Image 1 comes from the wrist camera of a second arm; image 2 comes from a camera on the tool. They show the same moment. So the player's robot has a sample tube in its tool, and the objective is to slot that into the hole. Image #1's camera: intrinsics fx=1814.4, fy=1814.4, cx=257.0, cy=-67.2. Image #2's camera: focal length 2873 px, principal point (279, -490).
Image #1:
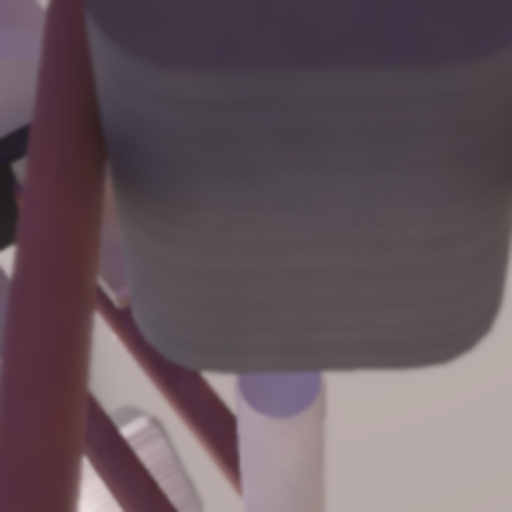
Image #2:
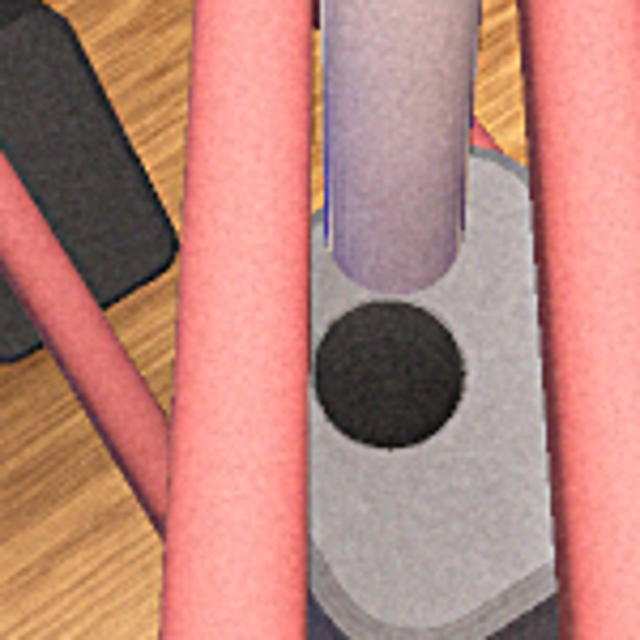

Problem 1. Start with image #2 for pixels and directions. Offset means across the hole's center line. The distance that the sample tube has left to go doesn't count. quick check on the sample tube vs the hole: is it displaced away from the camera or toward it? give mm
toward the camera, 0.9 mm

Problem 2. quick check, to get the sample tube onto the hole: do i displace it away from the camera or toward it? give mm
away from the camera, 0.9 mm

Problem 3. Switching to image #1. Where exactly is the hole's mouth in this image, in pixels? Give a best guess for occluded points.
(280, 231)

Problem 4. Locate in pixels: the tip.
(279, 379)

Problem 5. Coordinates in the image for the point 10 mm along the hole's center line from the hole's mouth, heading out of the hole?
(282, 289)

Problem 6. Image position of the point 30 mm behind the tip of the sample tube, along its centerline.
(283, 502)

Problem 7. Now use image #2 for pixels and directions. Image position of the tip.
(393, 233)

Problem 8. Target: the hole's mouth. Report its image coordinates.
(388, 372)

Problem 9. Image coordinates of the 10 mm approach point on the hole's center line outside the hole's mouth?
(390, 324)

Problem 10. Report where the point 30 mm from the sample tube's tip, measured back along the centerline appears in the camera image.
(400, 34)

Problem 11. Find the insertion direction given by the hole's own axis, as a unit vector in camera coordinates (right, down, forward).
[0.02, 0.58, 0.81]

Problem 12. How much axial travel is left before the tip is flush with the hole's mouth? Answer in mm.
29.5 mm

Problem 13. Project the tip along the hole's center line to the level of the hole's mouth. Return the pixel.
(389, 383)

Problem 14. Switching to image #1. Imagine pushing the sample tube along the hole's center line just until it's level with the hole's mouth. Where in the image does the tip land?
(275, 224)

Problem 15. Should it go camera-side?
Yes.
